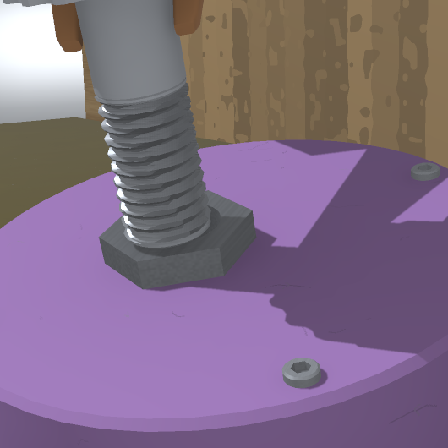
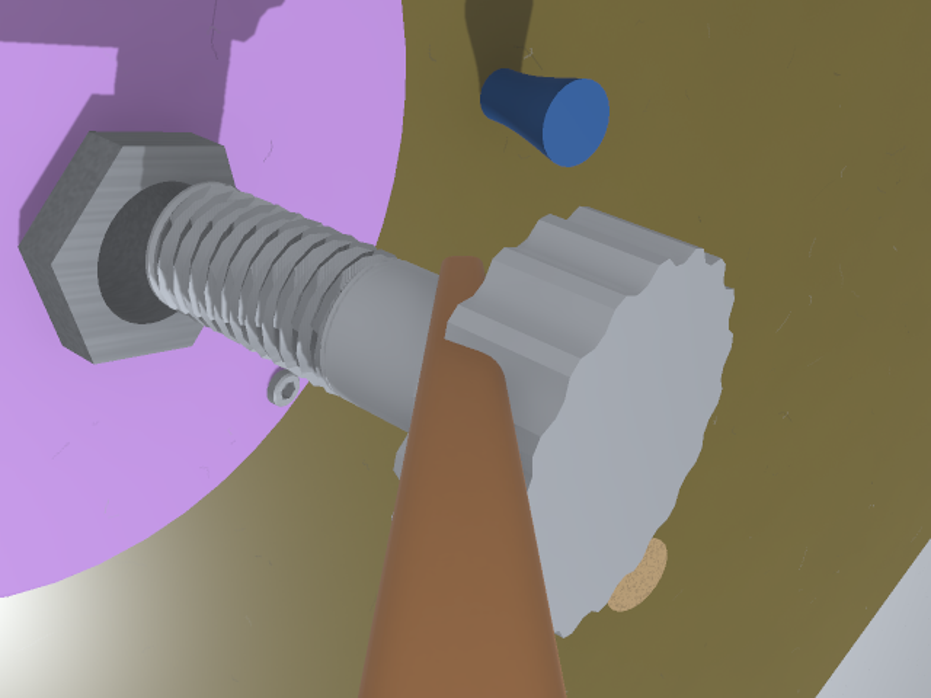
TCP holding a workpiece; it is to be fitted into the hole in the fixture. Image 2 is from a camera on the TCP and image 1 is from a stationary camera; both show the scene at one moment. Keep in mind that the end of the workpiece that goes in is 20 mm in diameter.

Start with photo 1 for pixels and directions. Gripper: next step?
Shift the workpiece 0.0016 m right and 0.0052 m farther from the camera. Then guide it straight in.
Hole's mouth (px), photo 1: (174, 223)
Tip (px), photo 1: (168, 229)
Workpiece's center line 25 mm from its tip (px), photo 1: (148, 124)
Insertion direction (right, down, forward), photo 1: [0.19, 0.89, 0.42]
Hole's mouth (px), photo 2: (160, 253)
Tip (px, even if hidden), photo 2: (196, 244)
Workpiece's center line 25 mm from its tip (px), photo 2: (324, 305)
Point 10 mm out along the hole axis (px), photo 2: (208, 277)
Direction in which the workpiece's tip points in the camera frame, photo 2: [-0.79, -0.37, 0.49]
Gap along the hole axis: 0.0014 m
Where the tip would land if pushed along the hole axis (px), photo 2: (190, 241)
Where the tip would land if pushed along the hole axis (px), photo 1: (169, 234)
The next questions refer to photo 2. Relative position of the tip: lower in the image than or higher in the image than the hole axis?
Higher
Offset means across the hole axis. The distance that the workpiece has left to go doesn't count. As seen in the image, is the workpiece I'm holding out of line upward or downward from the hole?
upward
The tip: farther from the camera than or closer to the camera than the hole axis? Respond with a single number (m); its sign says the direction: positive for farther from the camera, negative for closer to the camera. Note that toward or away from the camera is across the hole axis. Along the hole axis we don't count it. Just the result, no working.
0.0043
